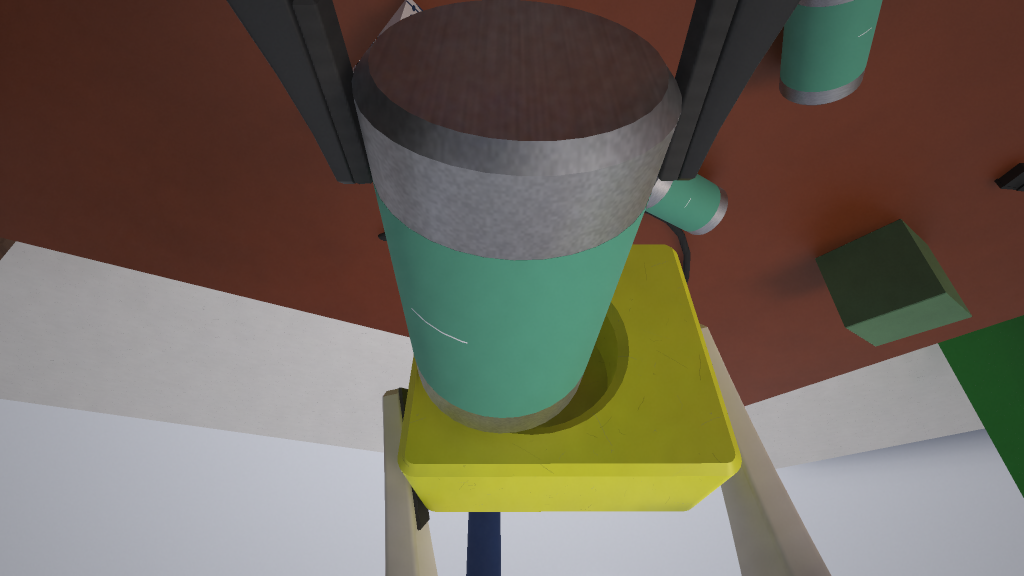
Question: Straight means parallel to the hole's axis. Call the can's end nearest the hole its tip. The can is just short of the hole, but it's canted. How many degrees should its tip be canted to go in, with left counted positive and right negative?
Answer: -4°
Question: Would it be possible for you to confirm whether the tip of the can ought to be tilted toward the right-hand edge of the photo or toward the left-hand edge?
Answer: It ought to be tilted toward the right-hand edge.
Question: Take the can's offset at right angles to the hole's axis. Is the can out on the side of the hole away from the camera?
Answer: No
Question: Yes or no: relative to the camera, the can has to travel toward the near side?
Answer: No
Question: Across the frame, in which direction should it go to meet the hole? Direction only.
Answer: right
